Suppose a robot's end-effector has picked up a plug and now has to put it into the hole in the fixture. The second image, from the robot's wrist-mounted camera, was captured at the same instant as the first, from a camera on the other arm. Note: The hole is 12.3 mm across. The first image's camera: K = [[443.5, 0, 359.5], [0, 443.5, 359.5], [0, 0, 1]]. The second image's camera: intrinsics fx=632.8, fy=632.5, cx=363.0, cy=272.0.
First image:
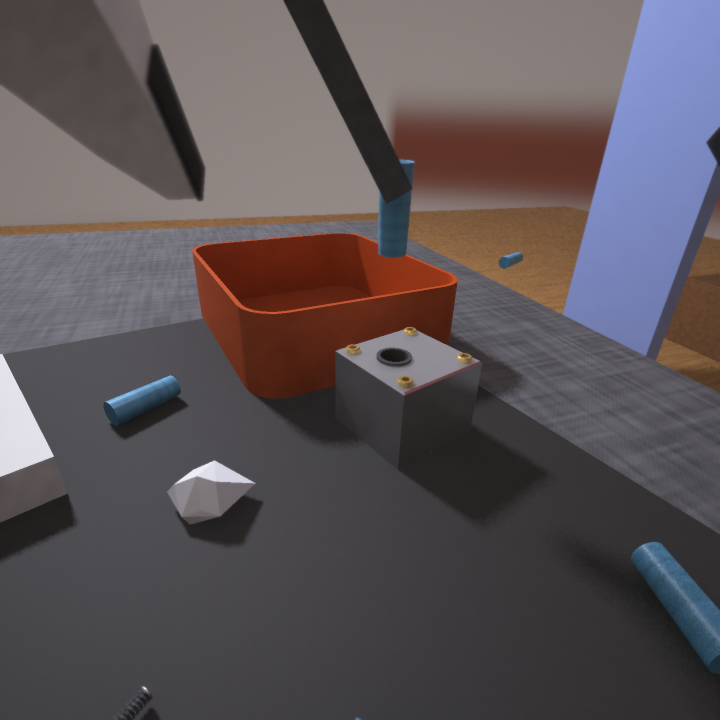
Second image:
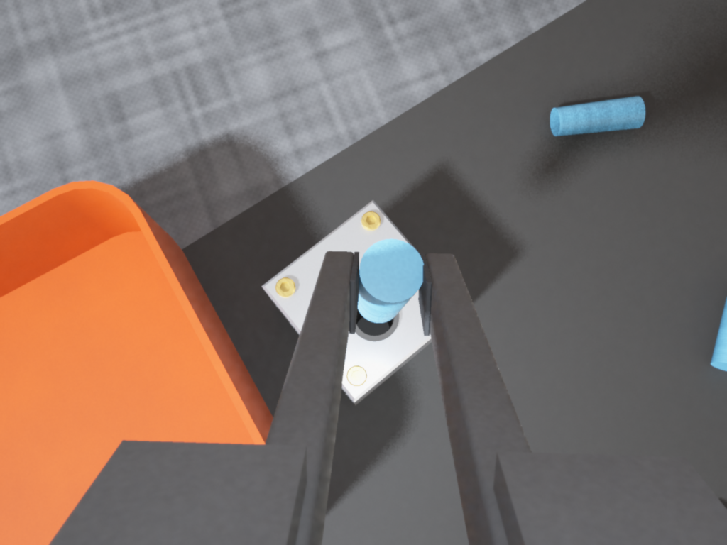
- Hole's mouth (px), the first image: (394, 355)
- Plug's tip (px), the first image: (392, 253)
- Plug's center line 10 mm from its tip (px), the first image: (393, 227)
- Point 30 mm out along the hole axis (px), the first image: (399, 289)
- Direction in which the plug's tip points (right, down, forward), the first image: [-0.01, 0.86, 0.51]
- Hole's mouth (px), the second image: (374, 316)
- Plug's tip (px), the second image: (378, 300)
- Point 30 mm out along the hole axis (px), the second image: (376, 297)
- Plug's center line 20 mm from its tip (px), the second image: (386, 283)
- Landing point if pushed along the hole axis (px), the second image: (375, 327)
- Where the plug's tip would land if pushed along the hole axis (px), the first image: (386, 355)
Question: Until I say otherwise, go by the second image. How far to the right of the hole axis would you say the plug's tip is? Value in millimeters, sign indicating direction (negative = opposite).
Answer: 0
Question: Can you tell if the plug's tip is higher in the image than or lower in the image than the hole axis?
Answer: Lower
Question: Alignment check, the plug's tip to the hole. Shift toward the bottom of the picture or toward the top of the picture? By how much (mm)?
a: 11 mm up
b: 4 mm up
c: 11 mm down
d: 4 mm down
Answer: b
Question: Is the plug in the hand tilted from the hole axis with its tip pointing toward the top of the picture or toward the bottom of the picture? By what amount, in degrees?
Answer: 1 degree up
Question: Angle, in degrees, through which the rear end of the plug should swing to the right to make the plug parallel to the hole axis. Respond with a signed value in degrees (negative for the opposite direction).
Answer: -3
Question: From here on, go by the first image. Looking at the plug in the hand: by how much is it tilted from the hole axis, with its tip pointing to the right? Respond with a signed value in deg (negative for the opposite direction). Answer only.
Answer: 1
